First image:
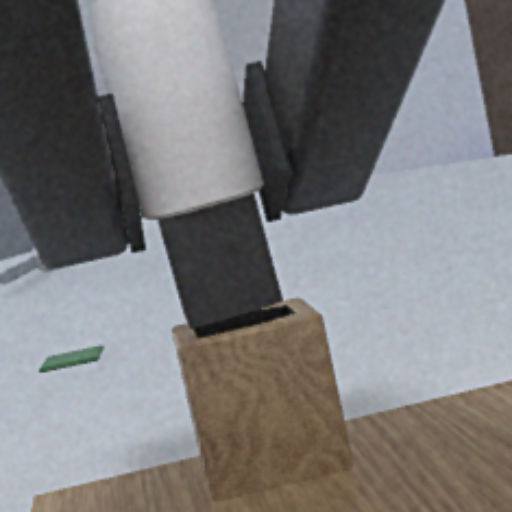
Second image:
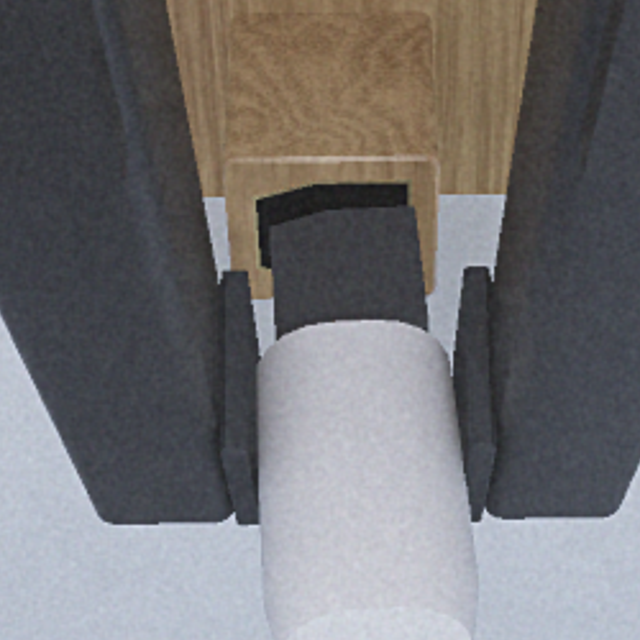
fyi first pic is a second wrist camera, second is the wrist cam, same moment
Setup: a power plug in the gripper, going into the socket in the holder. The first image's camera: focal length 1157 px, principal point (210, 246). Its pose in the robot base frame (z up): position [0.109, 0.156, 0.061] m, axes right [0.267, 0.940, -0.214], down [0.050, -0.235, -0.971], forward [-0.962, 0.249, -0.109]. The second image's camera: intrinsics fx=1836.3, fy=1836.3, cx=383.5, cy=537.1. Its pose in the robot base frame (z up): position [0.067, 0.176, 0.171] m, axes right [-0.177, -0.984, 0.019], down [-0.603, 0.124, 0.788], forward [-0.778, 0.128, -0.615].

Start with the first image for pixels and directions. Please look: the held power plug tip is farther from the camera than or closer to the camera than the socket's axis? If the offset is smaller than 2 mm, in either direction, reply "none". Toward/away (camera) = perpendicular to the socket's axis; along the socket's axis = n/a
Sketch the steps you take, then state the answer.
The first image: tip at (233, 310), socket at (243, 320)
The second image: tip at (342, 253), socket at (332, 232)
Let g be the gap along the axis, d the offset away from the first image's camera, and s the offset to the right in the first image
s ≈ -1.1 mm
In the first image it looks 1.8 mm out along the axis: 0.98 g + 0.18 d = 1.8
In the second image it looks 2.1 mm out along the axis: 0.68 g + 0.73 d - 0.05 s = 2.1
Solving: g = 1.6 mm, d = 1.3 mm
So: none
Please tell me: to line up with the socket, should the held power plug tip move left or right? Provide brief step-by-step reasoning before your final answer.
Tip at (233, 310), socket at (243, 320)
Gap along the axis ≈ 1.6 mm
Pushed straight in, it lands at (235, 320)
Its miss has a component of 7.4 px left
Scale that way ≈ 6.48 px/mm
Offset = 7.4 / 6.48 = 1.1 mm
So: Right
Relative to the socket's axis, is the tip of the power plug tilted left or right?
Right
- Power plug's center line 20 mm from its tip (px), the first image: (199, 186)
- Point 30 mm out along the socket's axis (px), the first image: (201, 128)
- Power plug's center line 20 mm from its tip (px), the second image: (354, 396)
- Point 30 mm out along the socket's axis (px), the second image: (333, 452)
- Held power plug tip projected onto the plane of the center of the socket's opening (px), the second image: (342, 243)
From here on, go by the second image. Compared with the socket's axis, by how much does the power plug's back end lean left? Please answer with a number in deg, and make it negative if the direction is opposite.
-3
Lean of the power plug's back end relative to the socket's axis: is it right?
Yes
